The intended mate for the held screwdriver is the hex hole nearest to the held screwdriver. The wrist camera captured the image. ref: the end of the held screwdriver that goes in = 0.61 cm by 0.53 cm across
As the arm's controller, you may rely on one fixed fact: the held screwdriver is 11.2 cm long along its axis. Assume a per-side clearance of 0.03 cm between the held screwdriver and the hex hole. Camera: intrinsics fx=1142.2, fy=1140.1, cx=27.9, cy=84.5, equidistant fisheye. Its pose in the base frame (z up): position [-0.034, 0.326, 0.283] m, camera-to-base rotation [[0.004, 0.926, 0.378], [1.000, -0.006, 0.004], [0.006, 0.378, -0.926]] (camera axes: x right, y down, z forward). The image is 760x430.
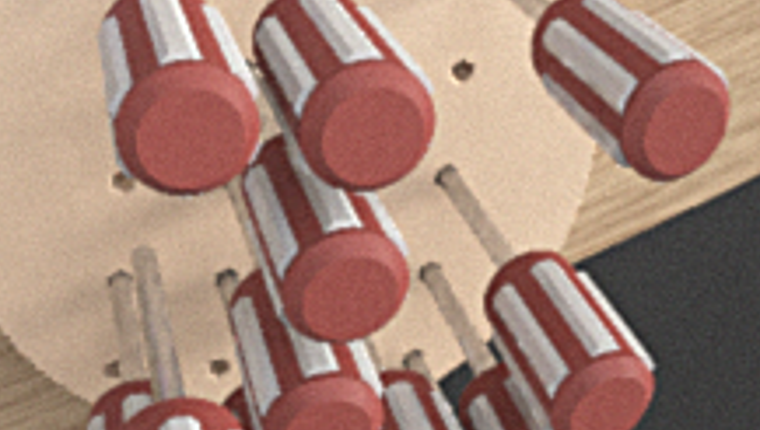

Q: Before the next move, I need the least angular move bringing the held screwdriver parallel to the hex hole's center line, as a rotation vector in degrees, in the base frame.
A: [0, 0, 0]

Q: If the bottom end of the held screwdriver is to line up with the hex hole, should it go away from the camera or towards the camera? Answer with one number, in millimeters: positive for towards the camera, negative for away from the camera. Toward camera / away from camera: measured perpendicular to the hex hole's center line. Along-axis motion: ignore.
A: -3.7

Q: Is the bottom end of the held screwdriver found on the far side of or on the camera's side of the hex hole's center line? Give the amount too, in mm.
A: camera's side, 3.7 mm

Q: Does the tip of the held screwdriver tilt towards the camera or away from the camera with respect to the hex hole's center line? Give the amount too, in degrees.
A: 0°

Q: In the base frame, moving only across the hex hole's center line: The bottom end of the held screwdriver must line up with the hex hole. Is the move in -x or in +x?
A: +x

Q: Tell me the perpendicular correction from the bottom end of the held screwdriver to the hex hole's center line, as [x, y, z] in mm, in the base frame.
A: [4.0, -0.7, 0.0]

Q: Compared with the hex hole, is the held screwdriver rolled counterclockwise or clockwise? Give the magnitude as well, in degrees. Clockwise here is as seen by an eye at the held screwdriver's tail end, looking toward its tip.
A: Hard to tell from this view: somewhere between 21° clockwise and 19° counterclockwise. I'd look again from closer, or from another side.

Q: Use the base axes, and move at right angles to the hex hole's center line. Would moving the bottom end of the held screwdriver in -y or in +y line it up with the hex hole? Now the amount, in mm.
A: -y, 0.7 mm

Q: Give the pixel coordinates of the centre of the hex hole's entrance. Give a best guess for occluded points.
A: (123, 182)

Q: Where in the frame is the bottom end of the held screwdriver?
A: (143, 254)

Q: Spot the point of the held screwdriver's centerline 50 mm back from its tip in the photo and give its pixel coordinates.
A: (168, 389)

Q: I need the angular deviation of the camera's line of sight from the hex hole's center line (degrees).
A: 28°

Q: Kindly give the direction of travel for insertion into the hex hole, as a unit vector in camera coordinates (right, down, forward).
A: [-0.01, -0.38, 0.93]

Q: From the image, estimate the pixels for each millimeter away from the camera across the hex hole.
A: 3.4

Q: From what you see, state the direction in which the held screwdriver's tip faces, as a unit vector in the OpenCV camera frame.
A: [-0.01, -0.38, 0.92]

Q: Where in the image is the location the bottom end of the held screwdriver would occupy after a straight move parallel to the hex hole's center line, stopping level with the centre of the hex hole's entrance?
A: (127, 168)

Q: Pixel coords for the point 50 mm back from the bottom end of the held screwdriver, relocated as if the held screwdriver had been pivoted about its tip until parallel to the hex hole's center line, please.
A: (167, 389)
